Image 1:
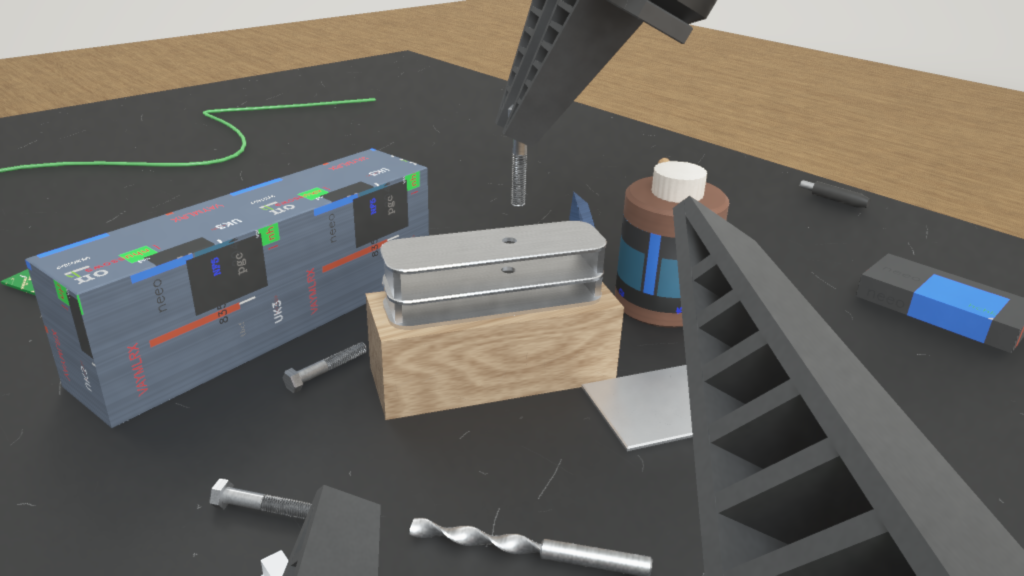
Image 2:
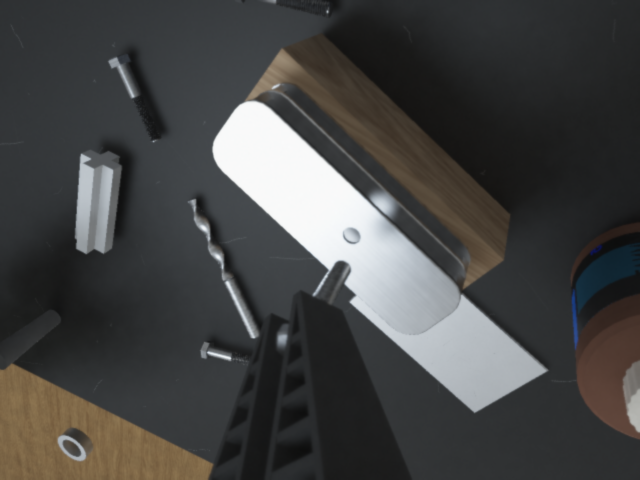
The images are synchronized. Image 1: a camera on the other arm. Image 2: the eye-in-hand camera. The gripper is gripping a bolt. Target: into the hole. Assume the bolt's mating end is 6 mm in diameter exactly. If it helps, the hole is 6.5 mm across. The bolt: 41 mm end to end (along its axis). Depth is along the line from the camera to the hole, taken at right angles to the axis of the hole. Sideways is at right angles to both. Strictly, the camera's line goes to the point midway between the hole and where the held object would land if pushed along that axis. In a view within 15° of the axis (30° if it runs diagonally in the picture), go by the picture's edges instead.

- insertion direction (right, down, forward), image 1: [-0.03, 0.87, 0.48]
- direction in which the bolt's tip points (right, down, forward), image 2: [0.33, -0.44, 0.84]
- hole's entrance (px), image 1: [509, 240]
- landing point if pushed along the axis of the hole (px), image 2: [358, 243]
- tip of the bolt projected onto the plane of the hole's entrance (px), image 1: [516, 239]
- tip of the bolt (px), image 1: [518, 203]
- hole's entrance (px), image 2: [351, 235]
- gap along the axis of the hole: 1.7 cm
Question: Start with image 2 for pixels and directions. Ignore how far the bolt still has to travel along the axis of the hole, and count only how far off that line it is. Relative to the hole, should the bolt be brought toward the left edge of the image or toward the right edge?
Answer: It should be brought toward the left edge.
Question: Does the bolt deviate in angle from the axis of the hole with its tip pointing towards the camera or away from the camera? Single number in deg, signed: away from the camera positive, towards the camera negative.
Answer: 1.7
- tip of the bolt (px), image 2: [342, 267]
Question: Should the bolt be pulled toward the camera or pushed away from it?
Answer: pulled
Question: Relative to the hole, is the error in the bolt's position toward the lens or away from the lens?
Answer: Away from the lens
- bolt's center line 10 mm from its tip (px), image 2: [332, 284]
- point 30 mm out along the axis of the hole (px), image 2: [320, 282]
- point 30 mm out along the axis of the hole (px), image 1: [511, 174]
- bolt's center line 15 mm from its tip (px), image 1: [519, 169]
